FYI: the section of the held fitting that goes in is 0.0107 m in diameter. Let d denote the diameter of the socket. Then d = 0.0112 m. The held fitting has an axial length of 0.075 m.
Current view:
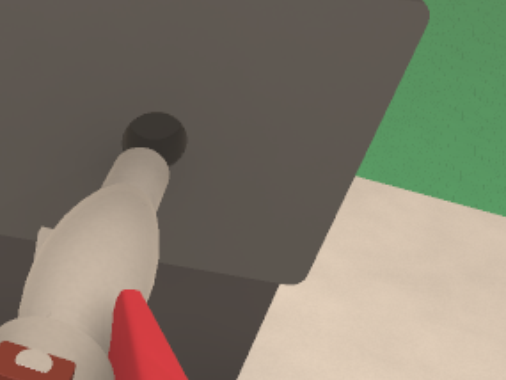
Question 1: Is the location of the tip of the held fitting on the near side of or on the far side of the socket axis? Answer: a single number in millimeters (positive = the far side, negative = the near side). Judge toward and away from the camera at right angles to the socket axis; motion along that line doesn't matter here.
+5.7

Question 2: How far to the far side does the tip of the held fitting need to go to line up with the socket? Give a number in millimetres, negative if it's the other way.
-5.7

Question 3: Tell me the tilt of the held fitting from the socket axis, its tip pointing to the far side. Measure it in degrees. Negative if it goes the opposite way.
+2

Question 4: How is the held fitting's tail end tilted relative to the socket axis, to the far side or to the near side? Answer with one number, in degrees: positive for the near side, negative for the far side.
+2

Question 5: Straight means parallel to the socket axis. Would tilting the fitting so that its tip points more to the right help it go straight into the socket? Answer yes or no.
no

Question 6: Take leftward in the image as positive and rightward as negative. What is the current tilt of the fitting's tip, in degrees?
-9°
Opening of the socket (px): (154, 142)
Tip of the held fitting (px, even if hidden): (141, 173)
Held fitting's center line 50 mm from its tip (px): (66, 333)
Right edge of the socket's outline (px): (185, 143)
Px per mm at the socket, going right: 5.6
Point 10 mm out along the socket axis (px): (152, 169)
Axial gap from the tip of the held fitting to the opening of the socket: 1.0 mm
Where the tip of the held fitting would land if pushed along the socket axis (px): (141, 170)
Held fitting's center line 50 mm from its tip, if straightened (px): (124, 350)
